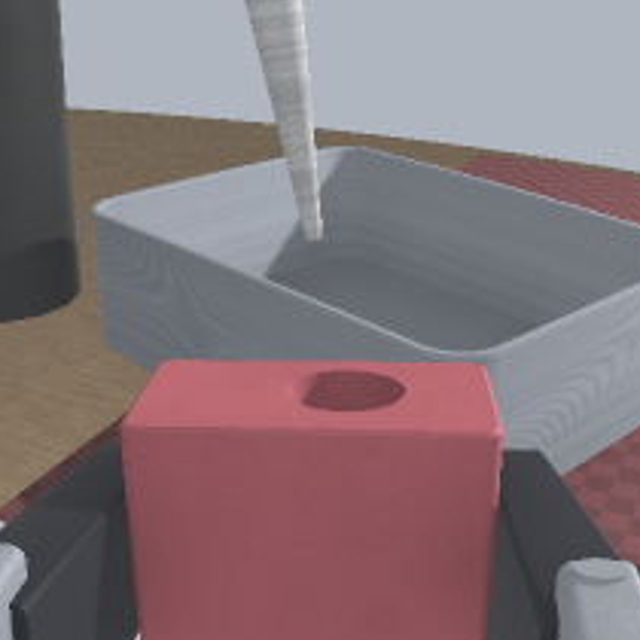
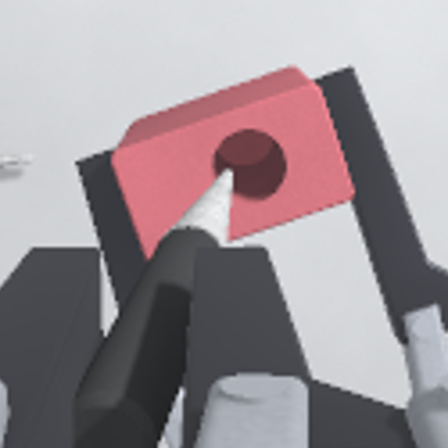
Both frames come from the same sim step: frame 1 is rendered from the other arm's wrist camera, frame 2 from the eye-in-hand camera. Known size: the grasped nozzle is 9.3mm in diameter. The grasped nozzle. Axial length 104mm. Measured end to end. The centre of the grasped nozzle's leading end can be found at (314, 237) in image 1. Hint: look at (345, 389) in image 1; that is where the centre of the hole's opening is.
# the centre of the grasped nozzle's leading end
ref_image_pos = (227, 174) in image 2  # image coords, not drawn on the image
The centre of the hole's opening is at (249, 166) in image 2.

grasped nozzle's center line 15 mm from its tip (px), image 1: (292, 107)
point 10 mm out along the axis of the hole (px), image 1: (345, 306)
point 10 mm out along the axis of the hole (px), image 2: (250, 174)
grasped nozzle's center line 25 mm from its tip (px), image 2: (210, 213)
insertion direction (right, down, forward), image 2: [0.12, -0.20, 0.97]
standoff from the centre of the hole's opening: 17.4 mm
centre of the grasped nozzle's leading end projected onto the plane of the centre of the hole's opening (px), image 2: (227, 160)
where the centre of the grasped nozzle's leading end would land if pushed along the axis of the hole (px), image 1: (316, 382)

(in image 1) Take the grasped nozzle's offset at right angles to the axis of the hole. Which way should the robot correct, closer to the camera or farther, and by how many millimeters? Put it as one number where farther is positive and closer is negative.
-2.6 mm

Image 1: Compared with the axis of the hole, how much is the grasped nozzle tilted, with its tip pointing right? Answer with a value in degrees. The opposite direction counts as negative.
8

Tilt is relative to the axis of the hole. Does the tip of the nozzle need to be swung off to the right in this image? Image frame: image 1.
No.

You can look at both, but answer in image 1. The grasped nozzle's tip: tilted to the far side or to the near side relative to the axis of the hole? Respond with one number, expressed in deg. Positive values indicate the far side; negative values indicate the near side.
2

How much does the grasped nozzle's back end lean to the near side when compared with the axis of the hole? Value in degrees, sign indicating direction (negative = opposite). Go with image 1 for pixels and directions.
2
